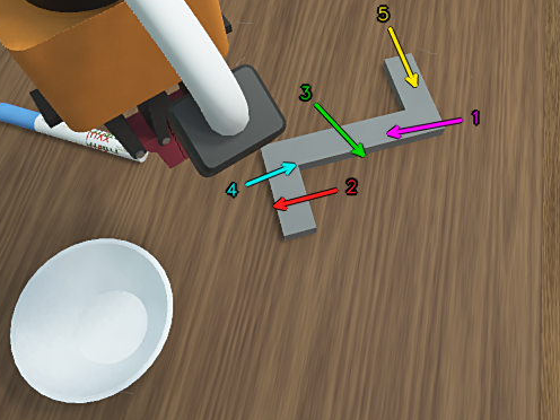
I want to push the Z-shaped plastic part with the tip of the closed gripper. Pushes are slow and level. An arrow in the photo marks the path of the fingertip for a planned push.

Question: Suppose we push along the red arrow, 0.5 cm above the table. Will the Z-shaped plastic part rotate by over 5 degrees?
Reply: Yes.
